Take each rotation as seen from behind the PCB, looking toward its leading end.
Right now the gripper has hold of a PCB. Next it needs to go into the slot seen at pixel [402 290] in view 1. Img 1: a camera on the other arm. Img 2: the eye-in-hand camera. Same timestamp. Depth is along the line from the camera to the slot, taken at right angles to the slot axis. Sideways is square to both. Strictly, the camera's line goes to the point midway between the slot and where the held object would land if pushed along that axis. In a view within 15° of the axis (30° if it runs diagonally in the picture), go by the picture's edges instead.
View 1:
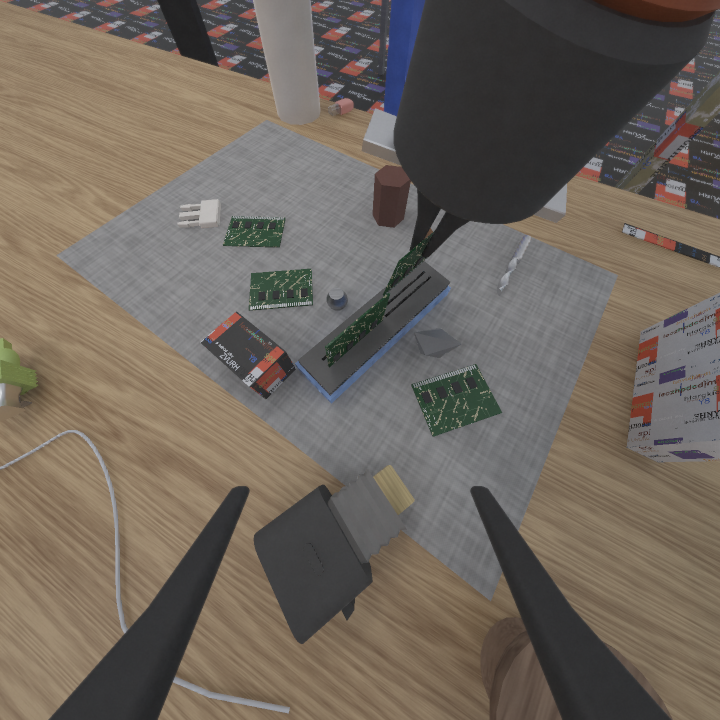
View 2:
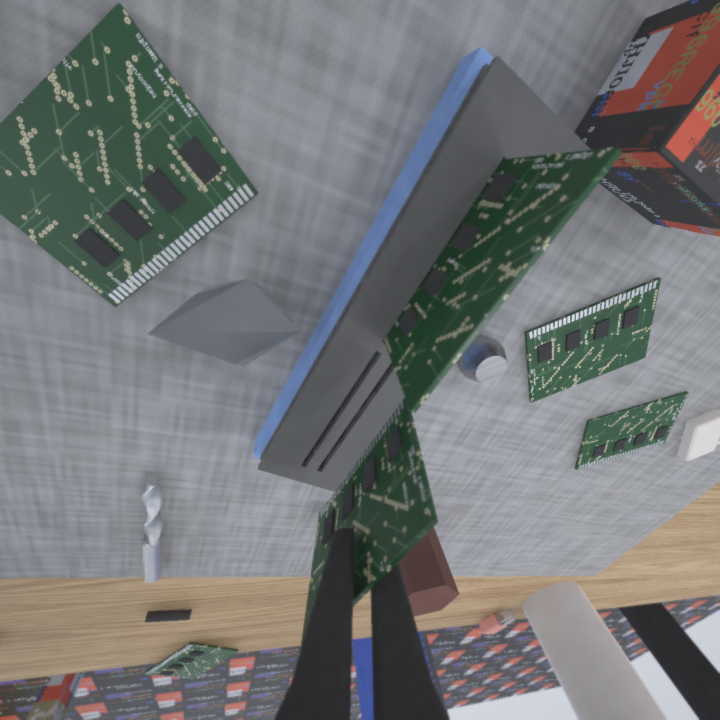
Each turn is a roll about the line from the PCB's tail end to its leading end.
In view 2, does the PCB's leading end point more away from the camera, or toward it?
Away

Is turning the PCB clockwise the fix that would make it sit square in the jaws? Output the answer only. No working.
No
